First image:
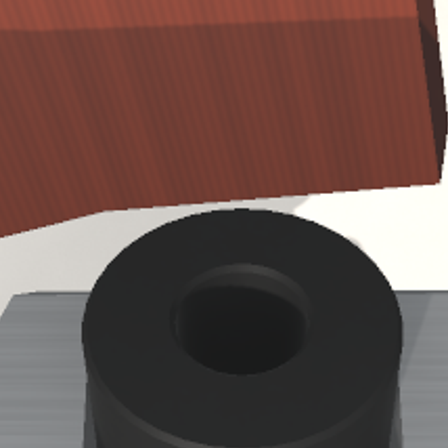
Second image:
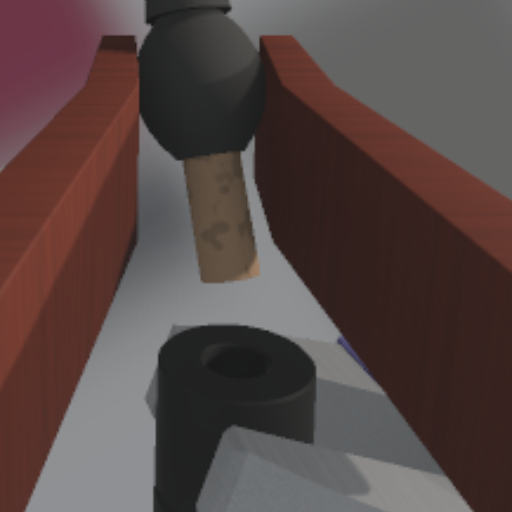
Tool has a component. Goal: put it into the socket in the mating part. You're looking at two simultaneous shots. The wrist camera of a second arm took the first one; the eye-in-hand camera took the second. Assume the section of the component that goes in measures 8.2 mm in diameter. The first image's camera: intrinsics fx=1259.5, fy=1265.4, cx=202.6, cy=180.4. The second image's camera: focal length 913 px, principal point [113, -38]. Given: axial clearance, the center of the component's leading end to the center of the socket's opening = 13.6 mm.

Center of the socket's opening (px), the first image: [241, 317]
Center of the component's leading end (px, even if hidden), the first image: [181, 146]
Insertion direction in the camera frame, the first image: [0.02, 0.73, 0.69]
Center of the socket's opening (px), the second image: [236, 359]
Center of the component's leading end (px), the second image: [230, 278]
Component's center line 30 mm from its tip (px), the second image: [195, 62]
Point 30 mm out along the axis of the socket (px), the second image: [243, 152]
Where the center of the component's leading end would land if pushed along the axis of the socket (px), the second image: [227, 374]
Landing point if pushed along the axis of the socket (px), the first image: [188, 289]
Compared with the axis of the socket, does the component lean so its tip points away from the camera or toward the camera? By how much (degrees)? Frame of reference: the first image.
Toward, 5 deg
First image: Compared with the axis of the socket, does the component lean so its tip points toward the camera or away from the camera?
Toward
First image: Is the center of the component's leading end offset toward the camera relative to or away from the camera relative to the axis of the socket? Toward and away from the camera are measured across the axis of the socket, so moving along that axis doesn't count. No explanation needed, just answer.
Away
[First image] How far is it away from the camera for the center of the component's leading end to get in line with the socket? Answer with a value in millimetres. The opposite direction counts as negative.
-2.8
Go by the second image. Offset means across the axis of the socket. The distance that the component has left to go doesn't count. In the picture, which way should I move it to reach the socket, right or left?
right
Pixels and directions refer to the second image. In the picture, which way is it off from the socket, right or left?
left
